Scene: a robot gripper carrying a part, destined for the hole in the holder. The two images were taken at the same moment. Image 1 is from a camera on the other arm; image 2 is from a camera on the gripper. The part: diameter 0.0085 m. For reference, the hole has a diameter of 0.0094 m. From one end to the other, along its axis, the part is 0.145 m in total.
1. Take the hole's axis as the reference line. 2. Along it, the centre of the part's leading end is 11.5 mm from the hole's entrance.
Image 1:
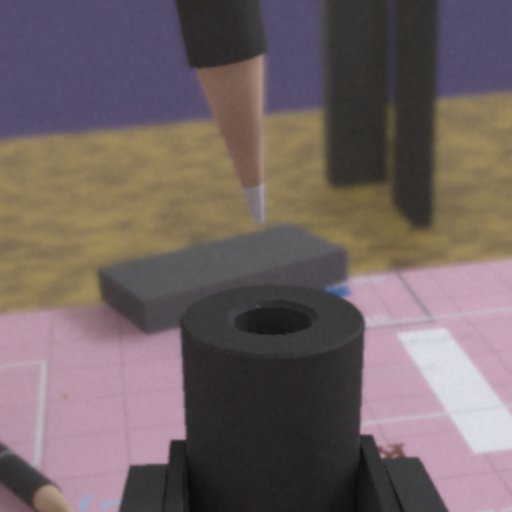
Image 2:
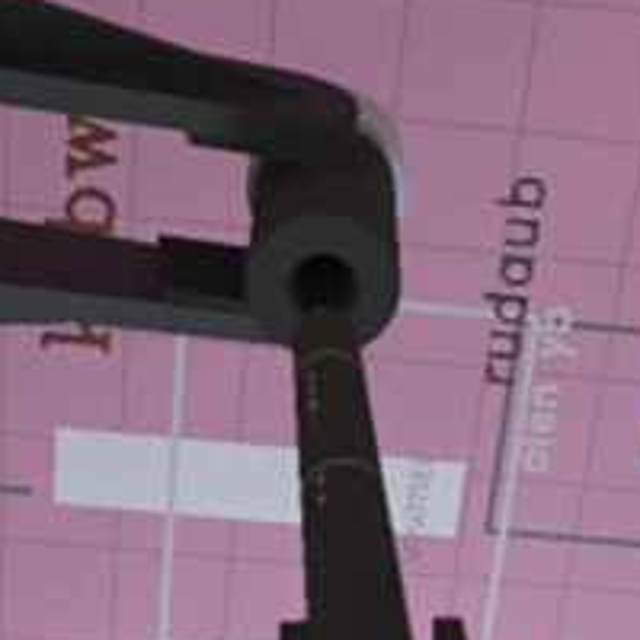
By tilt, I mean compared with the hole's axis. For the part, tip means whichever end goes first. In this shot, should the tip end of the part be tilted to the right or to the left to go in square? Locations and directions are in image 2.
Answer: It should be tilted to the right.
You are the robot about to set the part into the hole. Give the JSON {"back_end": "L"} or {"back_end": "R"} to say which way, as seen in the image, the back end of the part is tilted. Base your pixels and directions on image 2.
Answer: {"back_end": "R"}
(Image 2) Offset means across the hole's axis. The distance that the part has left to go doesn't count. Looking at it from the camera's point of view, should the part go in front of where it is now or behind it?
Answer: behind
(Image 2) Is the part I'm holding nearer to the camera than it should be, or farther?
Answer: It's nearer than it should be.
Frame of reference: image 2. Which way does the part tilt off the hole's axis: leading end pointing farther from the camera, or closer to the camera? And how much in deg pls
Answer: 10° farther
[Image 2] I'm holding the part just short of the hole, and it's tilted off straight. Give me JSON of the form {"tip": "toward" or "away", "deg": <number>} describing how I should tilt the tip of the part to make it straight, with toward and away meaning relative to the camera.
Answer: {"tip": "toward", "deg": 10}
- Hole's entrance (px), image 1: [272, 316]
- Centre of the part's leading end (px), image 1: [259, 223]
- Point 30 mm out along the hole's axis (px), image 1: [271, 48]
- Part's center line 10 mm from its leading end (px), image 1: [242, 134]
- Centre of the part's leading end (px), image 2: [321, 309]
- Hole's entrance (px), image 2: [323, 286]
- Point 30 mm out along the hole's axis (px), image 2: [320, 378]
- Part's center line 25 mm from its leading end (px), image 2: [326, 356]
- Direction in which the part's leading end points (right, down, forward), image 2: [-0.05, -0.40, 0.92]
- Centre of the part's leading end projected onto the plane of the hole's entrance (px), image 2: [322, 277]
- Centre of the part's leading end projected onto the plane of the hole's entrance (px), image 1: [260, 318]
